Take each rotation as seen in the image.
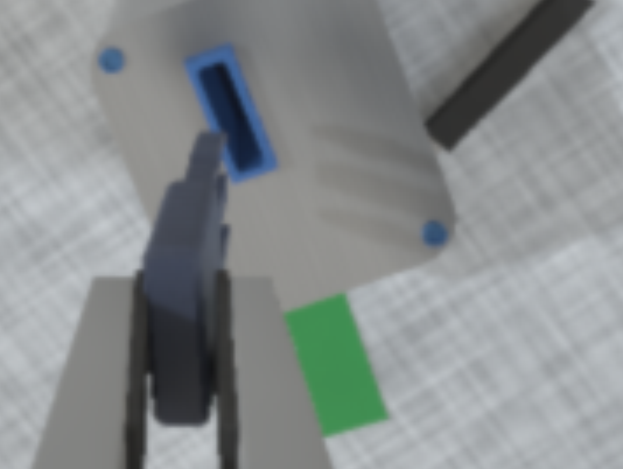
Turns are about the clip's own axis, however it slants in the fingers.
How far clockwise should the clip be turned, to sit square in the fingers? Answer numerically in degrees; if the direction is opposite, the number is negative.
3
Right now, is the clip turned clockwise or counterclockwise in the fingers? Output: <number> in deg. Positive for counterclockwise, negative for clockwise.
3
